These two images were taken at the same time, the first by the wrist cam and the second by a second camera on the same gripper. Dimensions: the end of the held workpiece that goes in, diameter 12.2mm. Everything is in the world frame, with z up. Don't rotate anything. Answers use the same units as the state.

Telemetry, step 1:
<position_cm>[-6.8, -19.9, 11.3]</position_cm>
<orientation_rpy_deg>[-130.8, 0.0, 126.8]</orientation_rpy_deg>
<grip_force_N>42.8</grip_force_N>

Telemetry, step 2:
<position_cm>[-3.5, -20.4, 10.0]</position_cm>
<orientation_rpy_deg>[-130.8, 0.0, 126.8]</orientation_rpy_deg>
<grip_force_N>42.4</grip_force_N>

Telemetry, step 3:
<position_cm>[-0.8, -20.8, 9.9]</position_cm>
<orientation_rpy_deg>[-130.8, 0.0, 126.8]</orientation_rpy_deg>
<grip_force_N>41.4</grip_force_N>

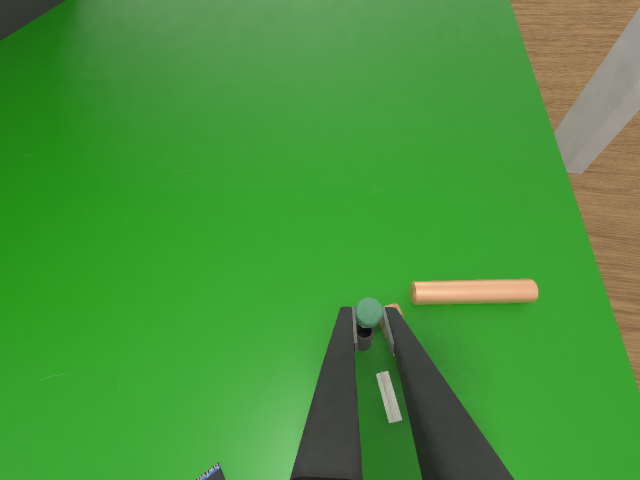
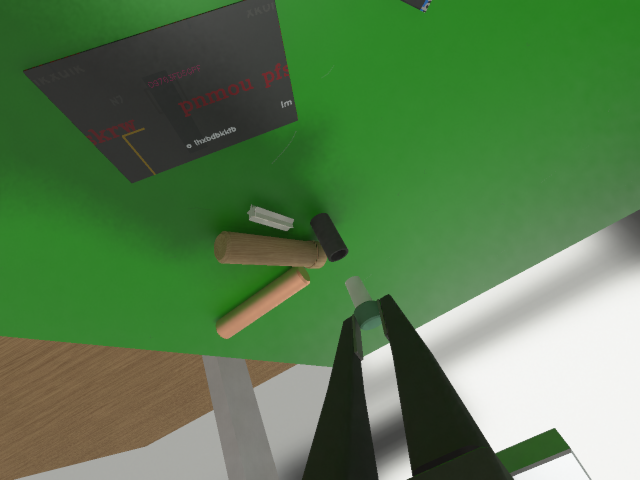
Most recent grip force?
41.4 N

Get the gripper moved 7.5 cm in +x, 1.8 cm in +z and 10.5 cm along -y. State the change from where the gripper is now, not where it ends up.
[7.5, -10.5, 1.8]
